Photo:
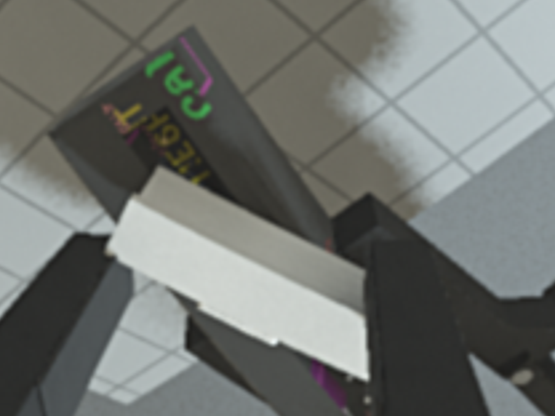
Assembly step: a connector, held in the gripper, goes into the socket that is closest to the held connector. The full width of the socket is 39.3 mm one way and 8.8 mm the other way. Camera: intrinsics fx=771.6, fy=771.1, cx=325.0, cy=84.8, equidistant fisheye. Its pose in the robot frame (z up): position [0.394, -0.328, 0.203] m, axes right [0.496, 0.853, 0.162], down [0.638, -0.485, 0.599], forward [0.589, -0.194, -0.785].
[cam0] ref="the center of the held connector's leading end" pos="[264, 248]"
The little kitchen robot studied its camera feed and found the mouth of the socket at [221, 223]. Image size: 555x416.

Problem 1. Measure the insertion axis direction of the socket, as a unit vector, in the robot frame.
[0.39, 0.00, -0.92]
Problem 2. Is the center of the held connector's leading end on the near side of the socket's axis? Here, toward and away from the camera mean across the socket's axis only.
no
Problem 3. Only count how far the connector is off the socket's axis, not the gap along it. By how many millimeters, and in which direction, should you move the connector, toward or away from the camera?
1.3 mm toward the camera
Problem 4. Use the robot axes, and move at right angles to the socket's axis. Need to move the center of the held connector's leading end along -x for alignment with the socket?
yes
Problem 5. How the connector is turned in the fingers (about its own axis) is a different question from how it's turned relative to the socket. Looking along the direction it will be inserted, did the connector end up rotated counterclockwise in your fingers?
No
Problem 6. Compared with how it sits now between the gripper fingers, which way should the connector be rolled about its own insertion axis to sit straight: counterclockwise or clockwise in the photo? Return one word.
counterclockwise
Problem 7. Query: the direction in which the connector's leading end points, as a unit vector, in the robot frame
[0.43, -0.06, -0.90]
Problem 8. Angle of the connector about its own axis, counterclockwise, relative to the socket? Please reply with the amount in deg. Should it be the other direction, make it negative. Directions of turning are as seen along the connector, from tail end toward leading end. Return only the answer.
28
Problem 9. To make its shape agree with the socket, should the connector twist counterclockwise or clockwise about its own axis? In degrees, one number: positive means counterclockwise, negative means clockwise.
-28
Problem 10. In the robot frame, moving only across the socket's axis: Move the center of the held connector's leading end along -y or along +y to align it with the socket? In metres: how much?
0.0039 m -y
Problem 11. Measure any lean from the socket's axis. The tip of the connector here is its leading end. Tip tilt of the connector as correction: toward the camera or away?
As correction, the tip should be tilted 5° toward the camera.
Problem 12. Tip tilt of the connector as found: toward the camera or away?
As found, the tip is tilted 5° away from the camera.
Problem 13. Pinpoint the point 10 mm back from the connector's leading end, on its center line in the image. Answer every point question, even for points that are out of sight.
[257, 279]
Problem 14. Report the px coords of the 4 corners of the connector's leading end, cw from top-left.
[159, 165], [390, 282], [362, 323], [137, 211]
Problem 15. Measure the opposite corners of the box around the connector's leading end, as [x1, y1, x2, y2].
[137, 165, 390, 323]
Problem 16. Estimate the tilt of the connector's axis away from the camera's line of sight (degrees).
26
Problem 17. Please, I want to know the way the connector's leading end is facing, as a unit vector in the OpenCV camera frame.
[0.01, -0.23, 0.97]
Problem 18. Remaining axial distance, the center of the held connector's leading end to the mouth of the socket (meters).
0.0014 m
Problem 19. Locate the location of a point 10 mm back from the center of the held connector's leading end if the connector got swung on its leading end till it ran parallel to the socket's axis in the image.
[255, 283]
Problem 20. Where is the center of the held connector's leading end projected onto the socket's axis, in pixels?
[219, 228]
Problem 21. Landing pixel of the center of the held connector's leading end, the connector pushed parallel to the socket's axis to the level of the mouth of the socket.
[265, 244]
